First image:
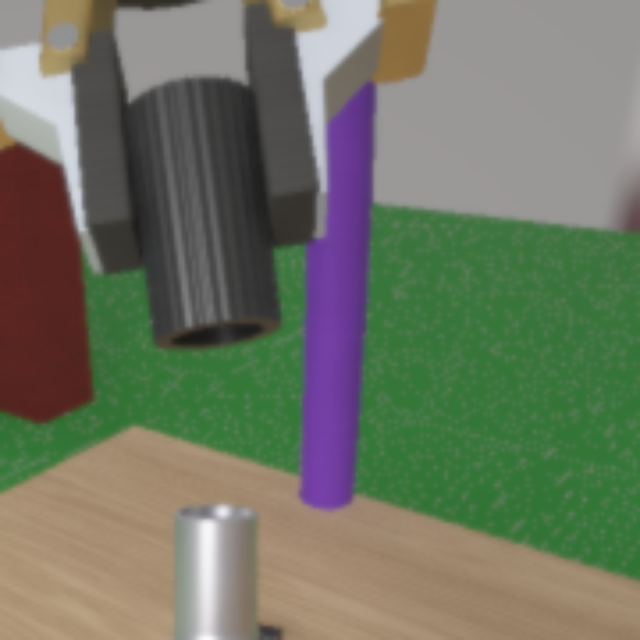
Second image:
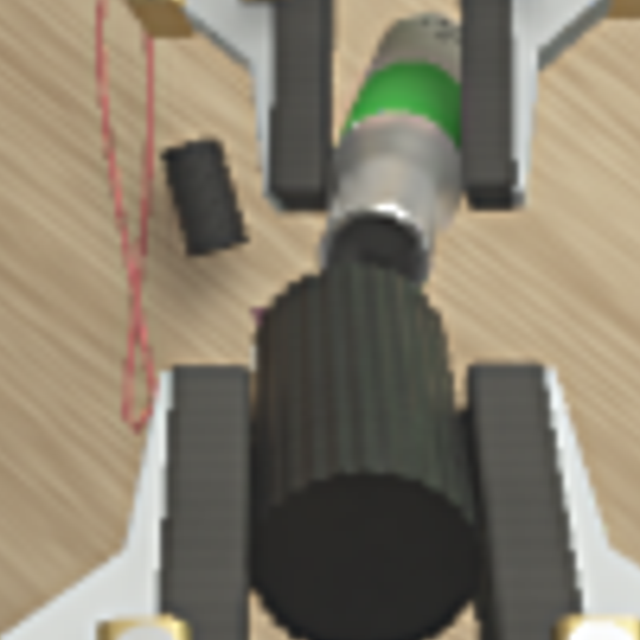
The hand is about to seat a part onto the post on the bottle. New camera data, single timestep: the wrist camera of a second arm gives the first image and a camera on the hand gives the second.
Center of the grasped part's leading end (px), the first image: (217, 335)
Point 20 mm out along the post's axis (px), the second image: (355, 326)
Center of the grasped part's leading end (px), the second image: (349, 347)
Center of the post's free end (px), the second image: (373, 259)
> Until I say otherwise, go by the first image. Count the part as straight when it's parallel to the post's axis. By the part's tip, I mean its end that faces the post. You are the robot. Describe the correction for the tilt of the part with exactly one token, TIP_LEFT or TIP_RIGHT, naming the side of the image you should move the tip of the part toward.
TIP_LEFT
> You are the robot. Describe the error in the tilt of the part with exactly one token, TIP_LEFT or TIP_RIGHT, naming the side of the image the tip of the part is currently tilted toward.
TIP_RIGHT
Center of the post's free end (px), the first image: (216, 511)
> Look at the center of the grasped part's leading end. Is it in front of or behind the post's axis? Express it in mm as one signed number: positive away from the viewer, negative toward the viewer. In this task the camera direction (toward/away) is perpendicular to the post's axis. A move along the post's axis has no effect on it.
0
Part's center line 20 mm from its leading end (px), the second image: (359, 475)
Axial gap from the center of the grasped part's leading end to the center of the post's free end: 25 mm
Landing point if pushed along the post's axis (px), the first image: (216, 511)
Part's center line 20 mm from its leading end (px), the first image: (199, 193)
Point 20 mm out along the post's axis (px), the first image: (217, 373)
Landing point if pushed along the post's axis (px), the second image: (373, 260)
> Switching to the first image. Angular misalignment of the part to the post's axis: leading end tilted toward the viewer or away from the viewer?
Toward
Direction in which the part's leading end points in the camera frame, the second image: [0.01, -0.42, 0.91]
